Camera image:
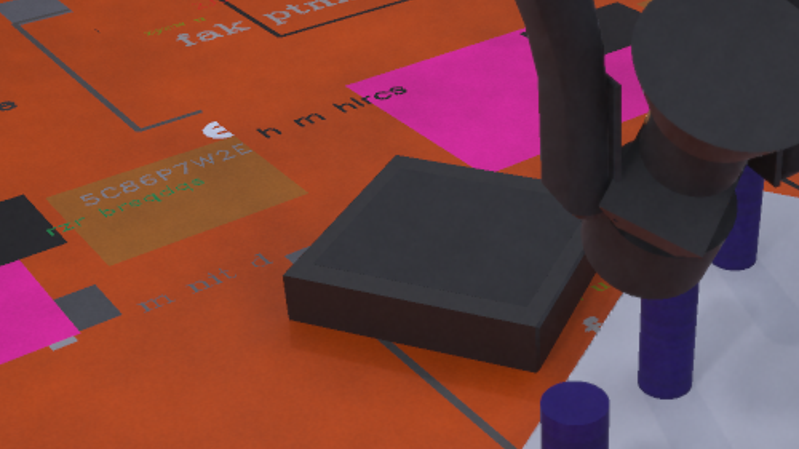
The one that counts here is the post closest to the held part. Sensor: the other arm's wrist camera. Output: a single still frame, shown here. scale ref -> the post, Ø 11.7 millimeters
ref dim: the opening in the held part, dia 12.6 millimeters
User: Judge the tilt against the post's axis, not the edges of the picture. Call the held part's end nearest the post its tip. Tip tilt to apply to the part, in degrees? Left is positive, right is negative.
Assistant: -12.0°
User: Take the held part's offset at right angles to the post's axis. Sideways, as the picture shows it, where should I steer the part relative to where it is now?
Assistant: Further left
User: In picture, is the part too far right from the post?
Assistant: Yes
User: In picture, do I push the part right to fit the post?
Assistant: No
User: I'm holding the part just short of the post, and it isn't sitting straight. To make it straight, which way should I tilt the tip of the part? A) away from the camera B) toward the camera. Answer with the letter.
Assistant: B
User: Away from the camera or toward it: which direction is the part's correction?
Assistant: Toward the camera.
